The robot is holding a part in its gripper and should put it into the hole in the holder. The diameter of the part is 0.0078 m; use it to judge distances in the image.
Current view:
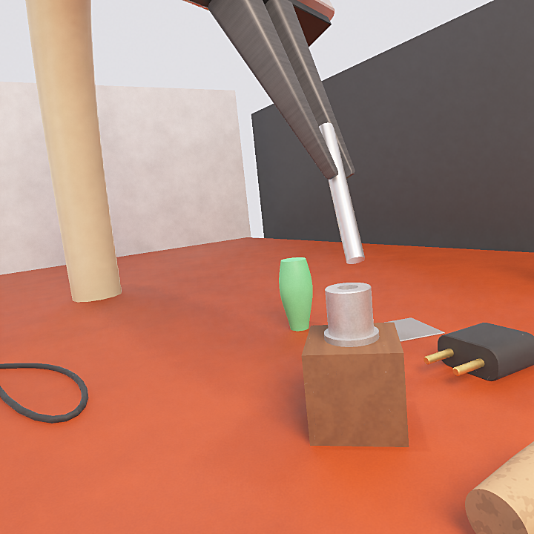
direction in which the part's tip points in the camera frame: [0.14, 0.93, -0.35]
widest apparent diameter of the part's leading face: 19 px
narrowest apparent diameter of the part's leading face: 6 px
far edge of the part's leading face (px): [356, 263]
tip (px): [355, 260]
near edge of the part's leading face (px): [354, 257]
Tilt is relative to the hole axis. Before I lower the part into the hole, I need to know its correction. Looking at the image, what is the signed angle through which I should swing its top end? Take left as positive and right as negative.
-8°
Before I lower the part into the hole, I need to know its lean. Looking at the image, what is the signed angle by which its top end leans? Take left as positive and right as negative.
8°
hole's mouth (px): [347, 287]
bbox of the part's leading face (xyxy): [346, 256, 365, 264]
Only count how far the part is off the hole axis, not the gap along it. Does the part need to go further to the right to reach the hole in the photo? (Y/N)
N
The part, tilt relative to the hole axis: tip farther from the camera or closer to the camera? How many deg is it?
29° closer
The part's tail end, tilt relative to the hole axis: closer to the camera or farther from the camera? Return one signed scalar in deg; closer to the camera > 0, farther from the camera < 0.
-29
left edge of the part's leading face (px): [346, 262]
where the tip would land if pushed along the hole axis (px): [357, 287]
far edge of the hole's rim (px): [347, 285]
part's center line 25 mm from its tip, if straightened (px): [351, 200]
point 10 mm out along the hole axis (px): [345, 264]
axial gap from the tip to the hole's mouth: 11.7 mm
